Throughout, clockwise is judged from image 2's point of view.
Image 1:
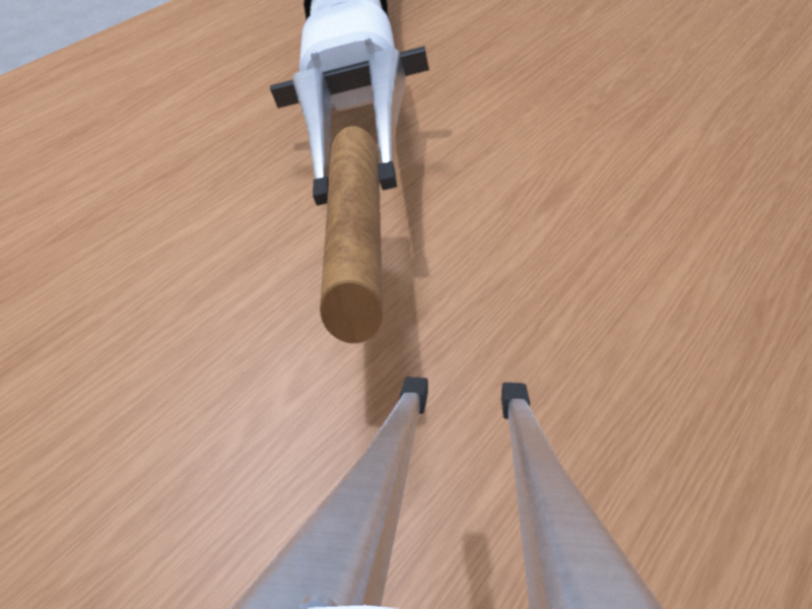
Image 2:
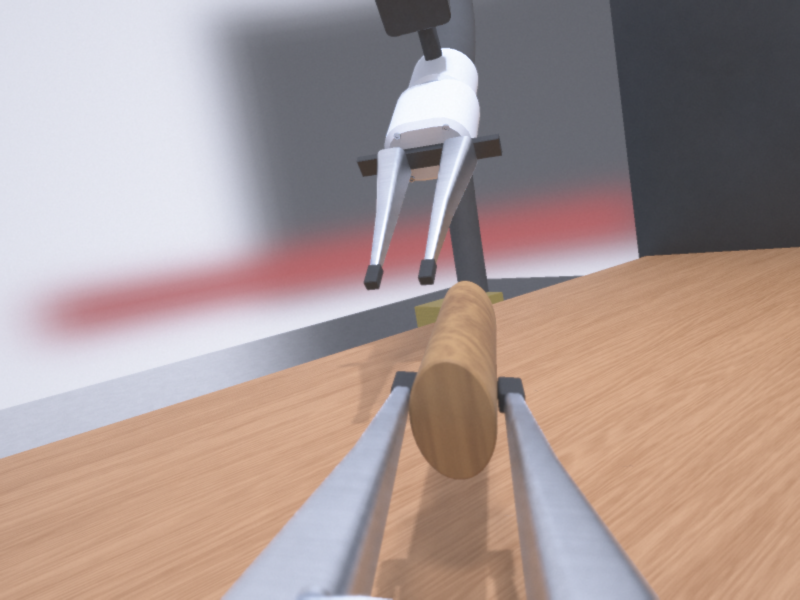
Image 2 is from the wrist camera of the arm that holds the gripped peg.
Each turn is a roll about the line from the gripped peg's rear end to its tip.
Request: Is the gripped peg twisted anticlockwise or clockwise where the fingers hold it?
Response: Anticlockwise
